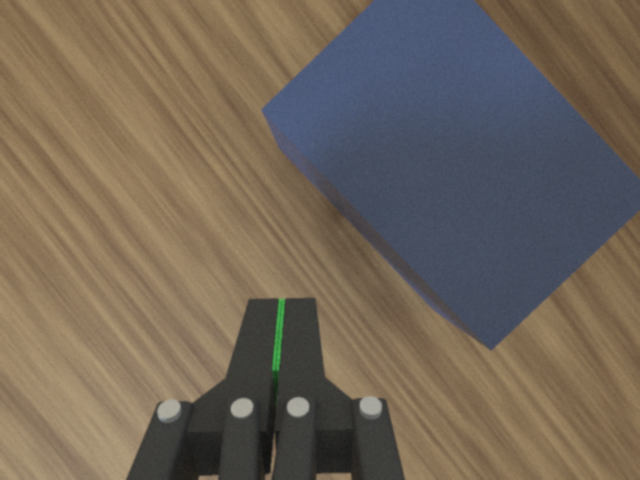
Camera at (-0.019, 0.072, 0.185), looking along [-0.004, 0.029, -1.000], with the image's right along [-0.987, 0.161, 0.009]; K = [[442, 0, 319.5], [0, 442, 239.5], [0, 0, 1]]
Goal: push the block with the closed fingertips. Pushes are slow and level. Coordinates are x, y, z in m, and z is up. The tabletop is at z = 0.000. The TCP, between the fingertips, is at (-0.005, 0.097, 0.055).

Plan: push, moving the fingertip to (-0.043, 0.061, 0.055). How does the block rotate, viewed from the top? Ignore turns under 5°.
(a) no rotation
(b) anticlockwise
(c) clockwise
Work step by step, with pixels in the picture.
The push goes from (283, 319) to (389, 178).
In the picture, it goes mostly up.
The center of mass is at (431, 167). Projected to the push's height, it's at (452, 156).
The push's line passes left of the center of mass.
Pushing up, left of the center of mass, turns it clockwise.
Answer: c

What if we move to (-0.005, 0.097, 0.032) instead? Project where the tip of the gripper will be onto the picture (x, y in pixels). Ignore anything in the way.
(288, 305)

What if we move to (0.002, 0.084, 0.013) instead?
(268, 266)
